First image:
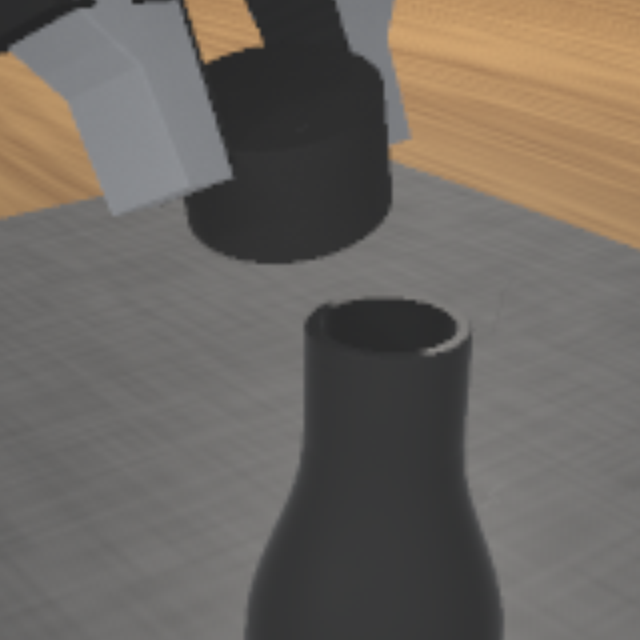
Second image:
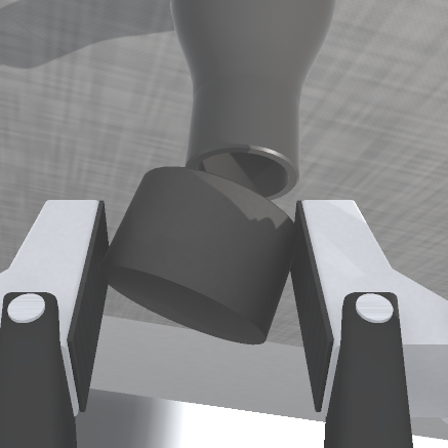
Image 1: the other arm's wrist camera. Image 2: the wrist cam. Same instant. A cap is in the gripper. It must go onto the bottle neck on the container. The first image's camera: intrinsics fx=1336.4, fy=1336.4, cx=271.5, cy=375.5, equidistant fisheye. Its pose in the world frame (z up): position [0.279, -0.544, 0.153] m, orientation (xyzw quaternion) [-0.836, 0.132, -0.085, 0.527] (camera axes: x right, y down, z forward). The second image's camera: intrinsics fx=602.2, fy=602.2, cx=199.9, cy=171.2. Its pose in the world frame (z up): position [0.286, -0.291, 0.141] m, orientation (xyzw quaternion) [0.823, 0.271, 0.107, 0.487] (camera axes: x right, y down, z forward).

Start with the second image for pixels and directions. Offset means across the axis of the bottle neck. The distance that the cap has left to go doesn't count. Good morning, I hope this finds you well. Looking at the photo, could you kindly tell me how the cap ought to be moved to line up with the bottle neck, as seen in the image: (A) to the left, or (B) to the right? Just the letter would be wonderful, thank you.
B
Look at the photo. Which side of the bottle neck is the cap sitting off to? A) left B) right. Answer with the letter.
A
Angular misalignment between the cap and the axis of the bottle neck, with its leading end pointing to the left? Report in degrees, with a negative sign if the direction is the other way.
-16.8
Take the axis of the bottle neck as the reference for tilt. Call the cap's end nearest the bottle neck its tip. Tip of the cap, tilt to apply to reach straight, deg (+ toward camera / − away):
-4.4°
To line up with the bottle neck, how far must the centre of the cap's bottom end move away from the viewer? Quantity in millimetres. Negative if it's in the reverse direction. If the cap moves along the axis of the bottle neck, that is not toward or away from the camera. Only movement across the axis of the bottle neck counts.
15
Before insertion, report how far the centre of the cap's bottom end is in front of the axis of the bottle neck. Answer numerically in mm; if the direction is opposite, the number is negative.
15
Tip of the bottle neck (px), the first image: [388, 323]
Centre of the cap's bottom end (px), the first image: [289, 202]
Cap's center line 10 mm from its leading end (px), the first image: [281, 144]
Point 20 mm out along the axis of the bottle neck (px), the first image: [394, 191]
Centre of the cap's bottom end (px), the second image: [219, 211]
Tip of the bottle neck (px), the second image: [241, 177]
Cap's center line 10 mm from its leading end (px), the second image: [198, 262]
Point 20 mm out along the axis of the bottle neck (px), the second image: [235, 266]
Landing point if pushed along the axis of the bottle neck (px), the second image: [225, 136]
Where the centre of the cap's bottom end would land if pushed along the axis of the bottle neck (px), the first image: [288, 306]
